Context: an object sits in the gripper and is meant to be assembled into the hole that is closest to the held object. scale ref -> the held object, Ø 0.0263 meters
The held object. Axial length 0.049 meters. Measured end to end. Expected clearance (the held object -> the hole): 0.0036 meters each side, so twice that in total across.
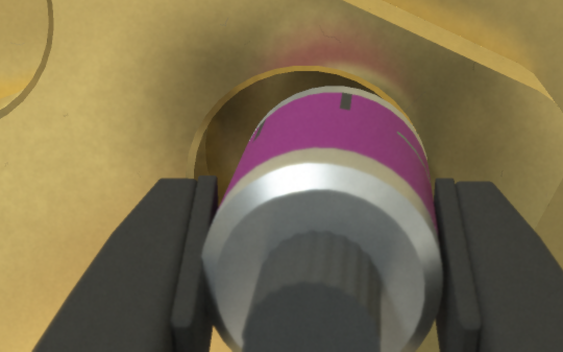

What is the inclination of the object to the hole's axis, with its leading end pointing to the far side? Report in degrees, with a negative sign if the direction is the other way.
1.1
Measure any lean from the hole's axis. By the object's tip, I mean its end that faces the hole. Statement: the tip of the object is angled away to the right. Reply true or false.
true
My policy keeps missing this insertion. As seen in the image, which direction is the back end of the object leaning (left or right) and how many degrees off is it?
Left, 2.4 degrees
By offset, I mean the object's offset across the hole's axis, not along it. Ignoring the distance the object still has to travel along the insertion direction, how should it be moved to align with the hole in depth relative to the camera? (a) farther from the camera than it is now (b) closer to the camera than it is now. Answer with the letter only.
a
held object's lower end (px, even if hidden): (336, 171)
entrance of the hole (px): (307, 183)
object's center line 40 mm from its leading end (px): (317, 301)
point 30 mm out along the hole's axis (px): (297, 278)
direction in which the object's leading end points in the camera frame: [0.06, -0.20, 0.98]
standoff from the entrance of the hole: 2.0 mm
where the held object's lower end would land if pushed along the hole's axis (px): (336, 166)
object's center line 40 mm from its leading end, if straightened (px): (333, 309)
